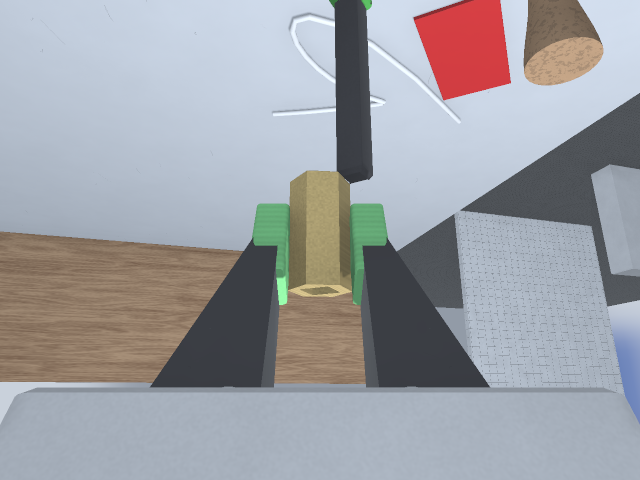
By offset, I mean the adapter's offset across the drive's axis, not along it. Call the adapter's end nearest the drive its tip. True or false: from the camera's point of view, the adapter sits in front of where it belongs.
False
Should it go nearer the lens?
Yes
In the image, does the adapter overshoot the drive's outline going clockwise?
Yes.
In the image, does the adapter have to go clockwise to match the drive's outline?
No.
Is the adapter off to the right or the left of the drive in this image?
The left
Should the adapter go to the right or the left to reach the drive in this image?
The right
